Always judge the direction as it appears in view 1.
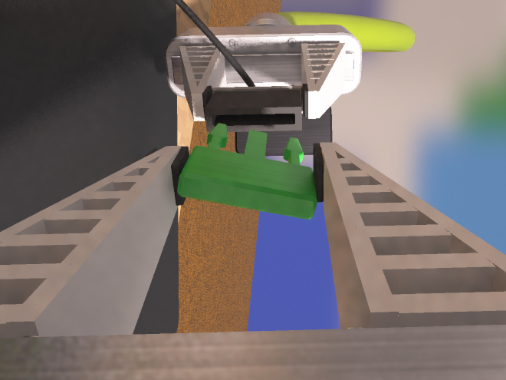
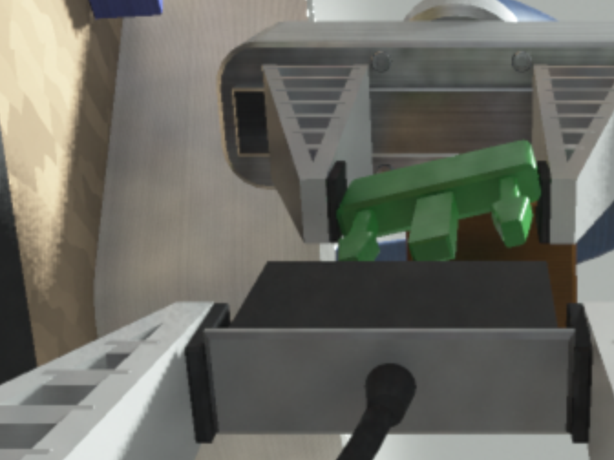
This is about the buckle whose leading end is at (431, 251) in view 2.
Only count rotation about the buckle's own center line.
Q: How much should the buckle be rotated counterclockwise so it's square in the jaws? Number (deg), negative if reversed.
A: 13
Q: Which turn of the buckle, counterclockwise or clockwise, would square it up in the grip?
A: Counterclockwise
